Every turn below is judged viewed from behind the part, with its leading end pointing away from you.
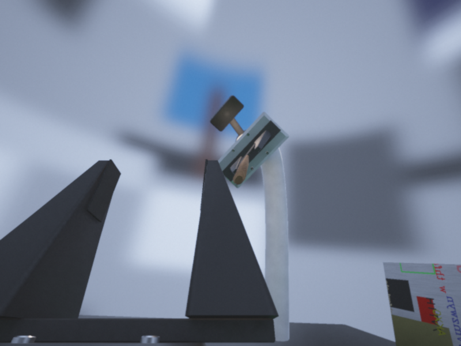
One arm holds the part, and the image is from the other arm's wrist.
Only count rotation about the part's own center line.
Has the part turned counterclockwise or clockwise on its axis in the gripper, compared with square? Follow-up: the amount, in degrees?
Clockwise, 6°

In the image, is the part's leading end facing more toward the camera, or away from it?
Toward
